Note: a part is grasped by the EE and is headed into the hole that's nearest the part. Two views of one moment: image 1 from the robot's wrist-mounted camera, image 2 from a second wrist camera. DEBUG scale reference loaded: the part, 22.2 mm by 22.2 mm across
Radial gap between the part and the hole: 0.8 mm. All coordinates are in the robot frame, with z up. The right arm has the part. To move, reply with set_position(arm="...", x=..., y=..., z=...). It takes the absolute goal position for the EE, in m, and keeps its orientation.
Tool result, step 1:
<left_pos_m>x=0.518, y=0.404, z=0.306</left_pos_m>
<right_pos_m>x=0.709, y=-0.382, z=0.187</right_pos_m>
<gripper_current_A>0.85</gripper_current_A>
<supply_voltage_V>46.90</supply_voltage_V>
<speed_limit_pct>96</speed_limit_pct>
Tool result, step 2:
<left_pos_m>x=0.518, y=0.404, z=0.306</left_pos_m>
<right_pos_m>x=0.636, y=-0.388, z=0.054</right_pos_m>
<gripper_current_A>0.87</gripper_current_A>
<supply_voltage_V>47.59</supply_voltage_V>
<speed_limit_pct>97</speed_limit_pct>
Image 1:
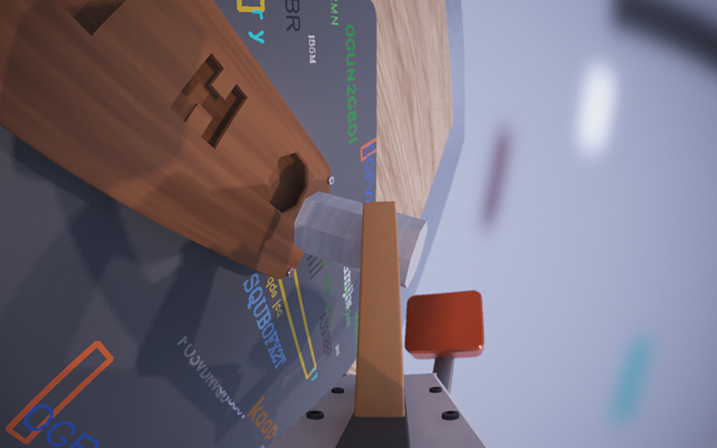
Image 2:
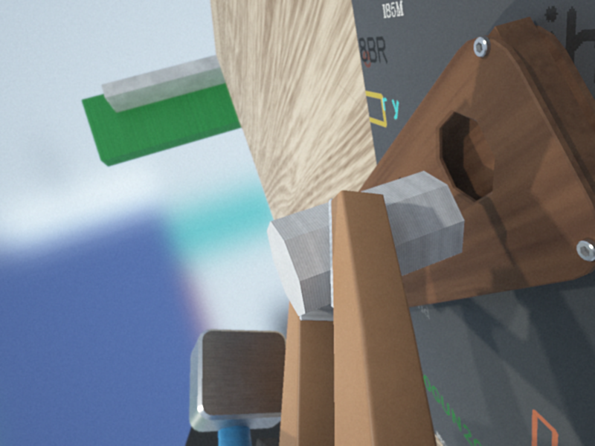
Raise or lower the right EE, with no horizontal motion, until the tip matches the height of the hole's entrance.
set_position(arm="right", x=0.636, y=-0.388, z=0.038)

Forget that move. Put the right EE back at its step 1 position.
set_position(arm="right", x=0.709, y=-0.382, z=0.187)

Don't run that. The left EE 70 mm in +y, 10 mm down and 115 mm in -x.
set_position(arm="left", x=0.403, y=0.474, z=0.296)
